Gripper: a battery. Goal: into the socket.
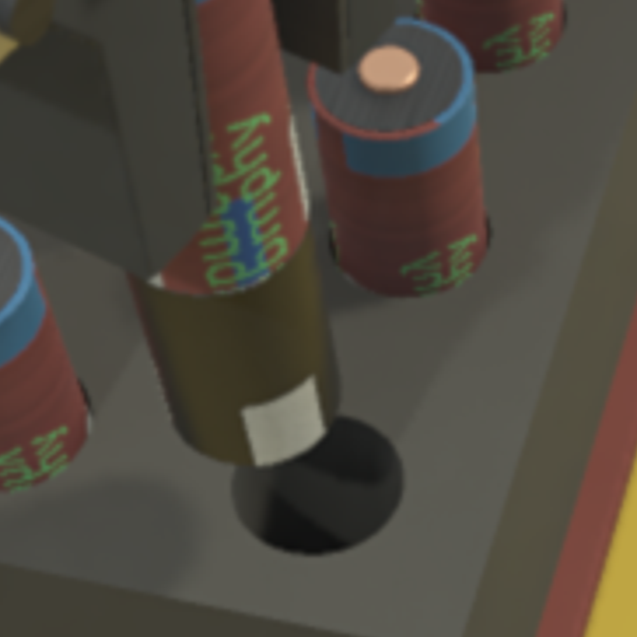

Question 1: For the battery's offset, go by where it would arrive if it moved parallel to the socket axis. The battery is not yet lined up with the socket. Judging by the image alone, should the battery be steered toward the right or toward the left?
Toward the right
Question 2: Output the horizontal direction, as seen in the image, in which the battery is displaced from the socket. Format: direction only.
left
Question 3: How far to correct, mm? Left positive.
-4.4 mm
